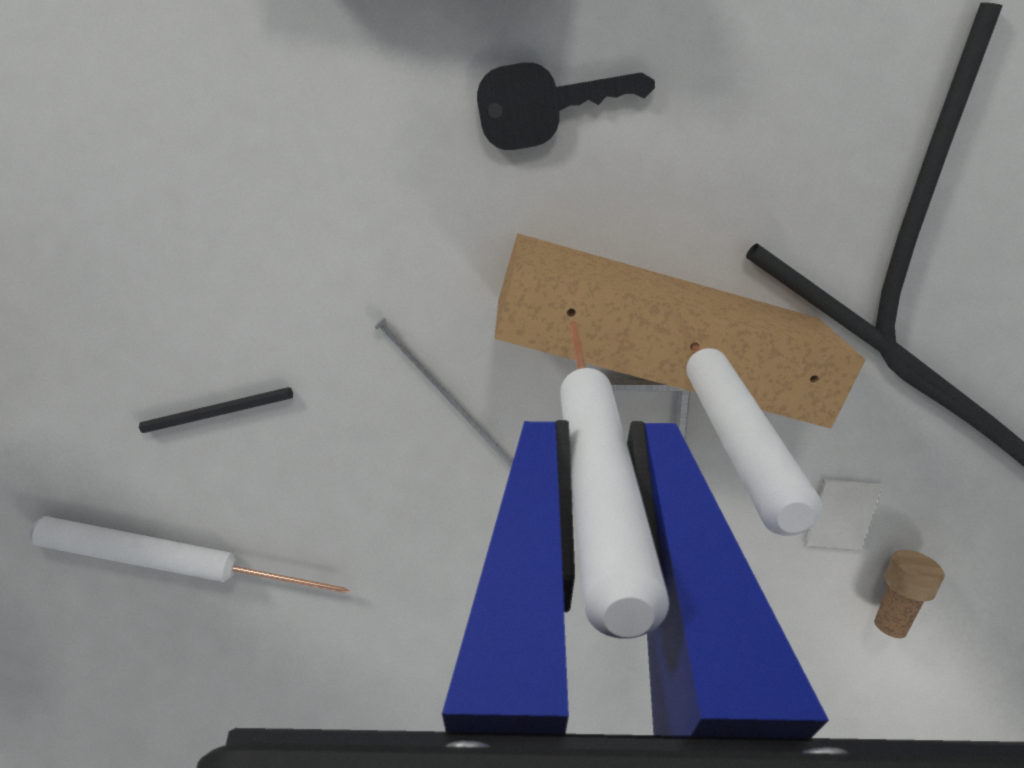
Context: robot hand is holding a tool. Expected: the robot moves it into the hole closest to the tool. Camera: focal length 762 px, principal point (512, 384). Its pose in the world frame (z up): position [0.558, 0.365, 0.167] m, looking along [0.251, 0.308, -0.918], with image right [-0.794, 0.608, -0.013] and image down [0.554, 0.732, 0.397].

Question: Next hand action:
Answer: It's lined up and straight, so guide it straight in.

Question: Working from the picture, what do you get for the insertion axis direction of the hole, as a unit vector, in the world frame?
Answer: [0.00, 0.00, -1.00]

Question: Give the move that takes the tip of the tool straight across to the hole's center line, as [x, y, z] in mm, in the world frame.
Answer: [0.0, 0.1, 0.0]

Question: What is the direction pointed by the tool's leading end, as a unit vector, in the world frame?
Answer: [0.00, 0.00, -1.00]

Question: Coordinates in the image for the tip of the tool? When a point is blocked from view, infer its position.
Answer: (572, 321)

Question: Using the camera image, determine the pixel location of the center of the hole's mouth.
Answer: (571, 313)

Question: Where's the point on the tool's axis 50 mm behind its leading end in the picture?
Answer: (589, 412)

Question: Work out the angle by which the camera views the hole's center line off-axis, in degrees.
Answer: 18.4°

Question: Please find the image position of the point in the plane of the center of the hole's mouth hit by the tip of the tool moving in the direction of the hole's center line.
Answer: (570, 312)
